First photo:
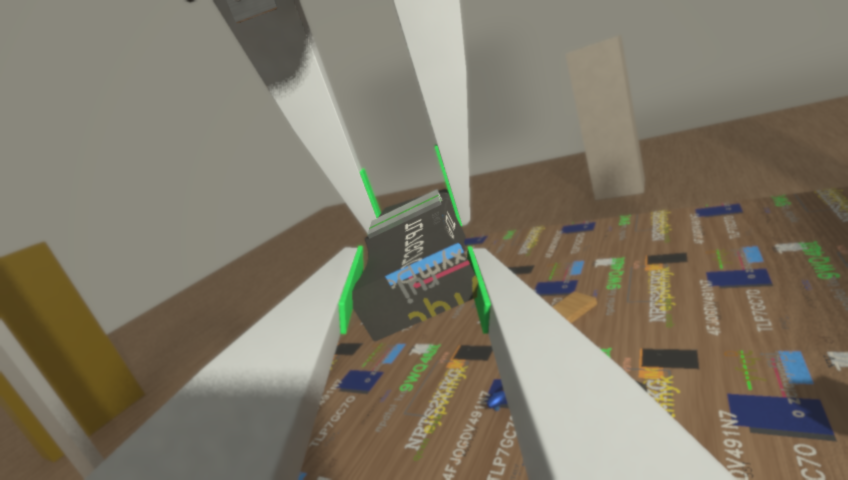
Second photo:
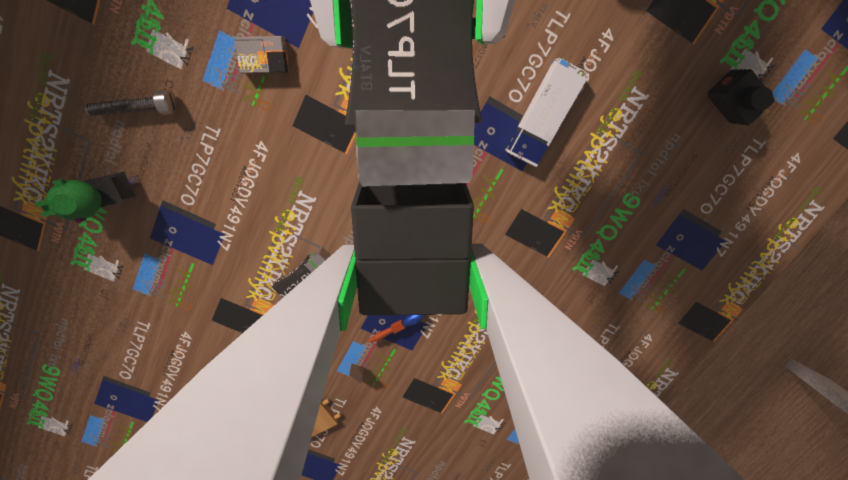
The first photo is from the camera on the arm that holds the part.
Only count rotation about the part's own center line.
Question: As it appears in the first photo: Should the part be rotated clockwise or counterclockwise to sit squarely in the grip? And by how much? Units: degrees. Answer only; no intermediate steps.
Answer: 27 degrees clockwise
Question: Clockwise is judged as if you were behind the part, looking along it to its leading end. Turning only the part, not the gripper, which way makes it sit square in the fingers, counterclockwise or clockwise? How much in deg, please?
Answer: 27 degrees clockwise
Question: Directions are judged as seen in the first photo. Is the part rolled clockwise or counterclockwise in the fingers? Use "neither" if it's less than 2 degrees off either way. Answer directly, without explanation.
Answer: counterclockwise
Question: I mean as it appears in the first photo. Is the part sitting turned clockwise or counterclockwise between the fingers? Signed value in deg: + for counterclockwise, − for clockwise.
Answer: 27
